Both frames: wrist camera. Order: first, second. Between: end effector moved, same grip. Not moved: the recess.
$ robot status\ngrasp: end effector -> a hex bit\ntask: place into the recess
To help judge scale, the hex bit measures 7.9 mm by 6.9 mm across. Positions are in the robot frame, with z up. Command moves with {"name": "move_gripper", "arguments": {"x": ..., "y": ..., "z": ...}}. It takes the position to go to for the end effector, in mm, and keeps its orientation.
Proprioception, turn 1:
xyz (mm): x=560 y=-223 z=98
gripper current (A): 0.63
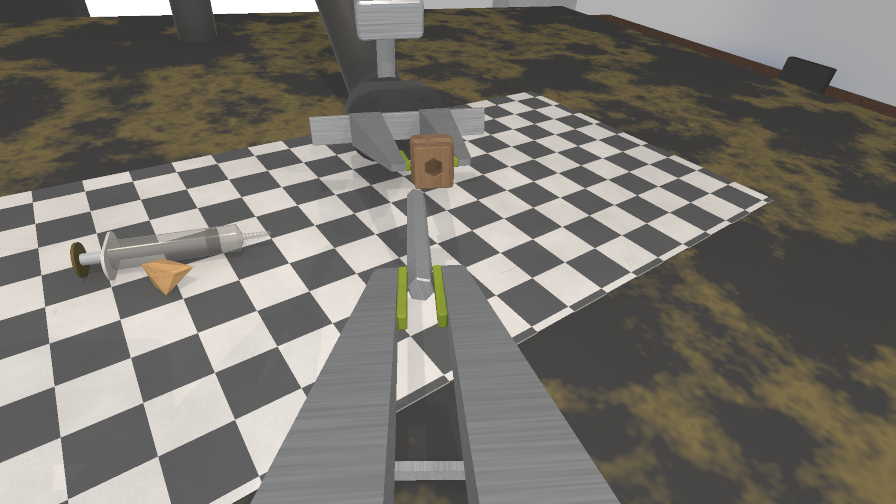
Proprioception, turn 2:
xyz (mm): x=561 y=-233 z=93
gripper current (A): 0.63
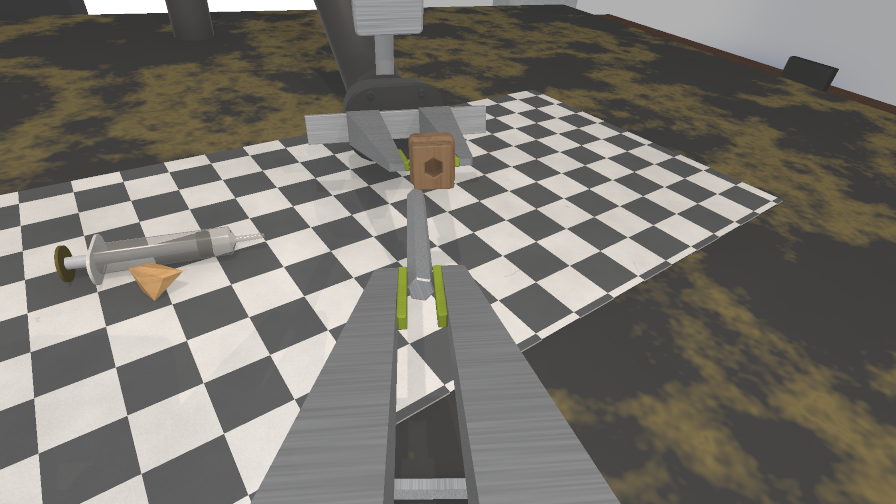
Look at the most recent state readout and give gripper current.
0.63 A

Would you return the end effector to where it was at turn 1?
{"name": "move_gripper", "arguments": {"x": 560, "y": -223, "z": 98}}
